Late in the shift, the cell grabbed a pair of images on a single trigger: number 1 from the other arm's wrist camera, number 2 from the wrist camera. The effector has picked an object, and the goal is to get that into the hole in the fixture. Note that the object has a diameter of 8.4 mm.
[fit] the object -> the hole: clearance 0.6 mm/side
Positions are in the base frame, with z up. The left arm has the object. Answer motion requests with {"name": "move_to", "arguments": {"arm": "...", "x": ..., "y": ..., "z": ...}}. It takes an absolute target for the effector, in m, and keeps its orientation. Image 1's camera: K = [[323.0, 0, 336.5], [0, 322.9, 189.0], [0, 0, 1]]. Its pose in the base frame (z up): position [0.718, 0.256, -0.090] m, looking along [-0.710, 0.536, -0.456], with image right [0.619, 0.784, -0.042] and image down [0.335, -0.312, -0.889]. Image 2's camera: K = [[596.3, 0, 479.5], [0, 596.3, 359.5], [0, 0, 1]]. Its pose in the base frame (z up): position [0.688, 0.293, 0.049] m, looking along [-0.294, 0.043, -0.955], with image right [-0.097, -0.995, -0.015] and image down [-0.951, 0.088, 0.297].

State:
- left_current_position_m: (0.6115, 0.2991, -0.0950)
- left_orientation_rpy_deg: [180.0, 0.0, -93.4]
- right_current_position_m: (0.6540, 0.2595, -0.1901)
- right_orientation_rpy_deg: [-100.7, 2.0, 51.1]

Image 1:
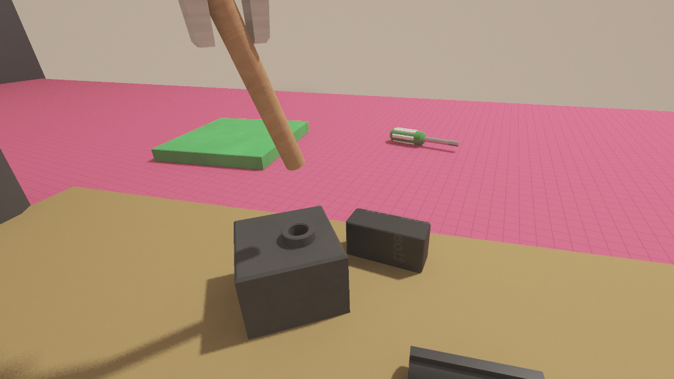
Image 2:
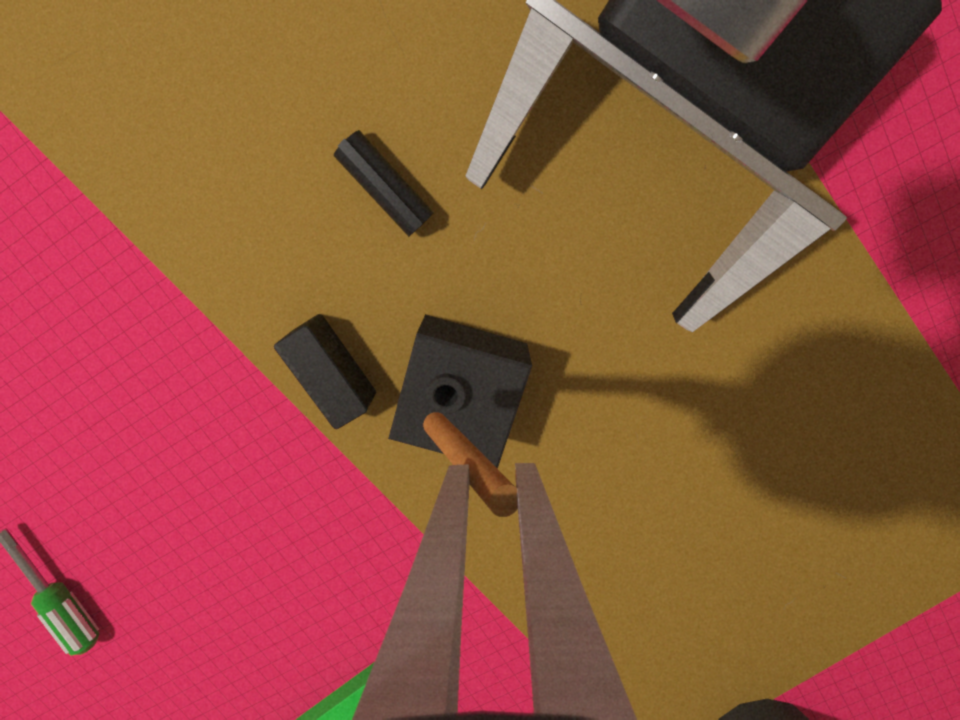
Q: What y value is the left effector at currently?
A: 0.2991

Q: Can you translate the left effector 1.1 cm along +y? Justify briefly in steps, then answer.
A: Now at (0.6115, 0.2991, -0.0950)
Move by (0.0000, 0.0110, 0.0000)
x: 0.6115 + 0.0000 = 0.6115
y: 0.2991 + 0.0110 = 0.3101
z: -0.0950 + 0.0000 = -0.0950
Final answer: {"name": "move_to", "arguments": {"arm": "left", "x": 0.6115, "y": 0.3101, "z": -0.0950}}

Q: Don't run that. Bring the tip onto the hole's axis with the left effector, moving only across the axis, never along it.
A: {"name": "move_to", "arguments": {"arm": "left", "x": 0.6088, "y": 0.2981, "z": -0.0950}}
